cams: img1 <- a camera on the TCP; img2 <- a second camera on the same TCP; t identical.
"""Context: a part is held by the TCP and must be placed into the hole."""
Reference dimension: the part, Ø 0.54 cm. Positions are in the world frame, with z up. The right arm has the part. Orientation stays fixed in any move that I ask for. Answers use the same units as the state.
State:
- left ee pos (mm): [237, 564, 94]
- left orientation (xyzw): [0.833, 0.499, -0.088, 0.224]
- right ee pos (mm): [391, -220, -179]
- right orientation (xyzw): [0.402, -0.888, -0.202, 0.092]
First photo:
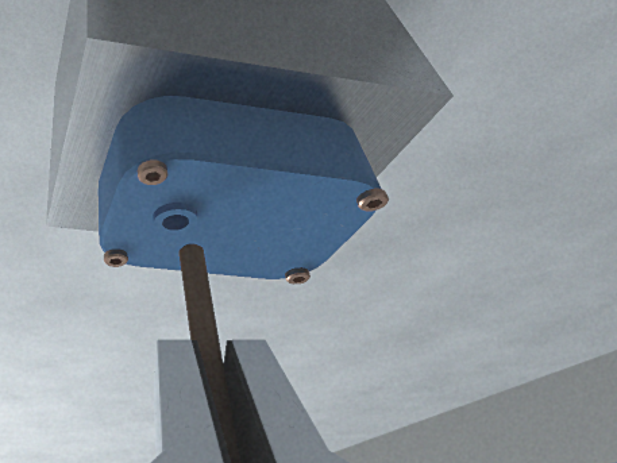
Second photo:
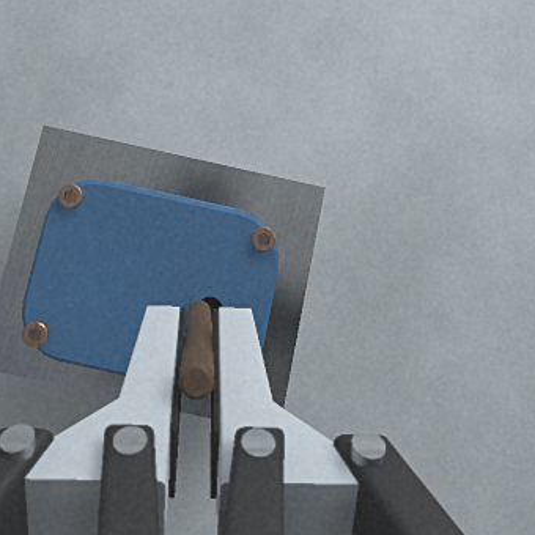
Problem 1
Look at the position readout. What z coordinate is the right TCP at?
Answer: -179

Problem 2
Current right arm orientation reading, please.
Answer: [0.402, -0.888, -0.202, 0.092]

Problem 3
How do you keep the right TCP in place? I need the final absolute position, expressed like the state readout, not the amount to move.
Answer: [391, -220, -179]
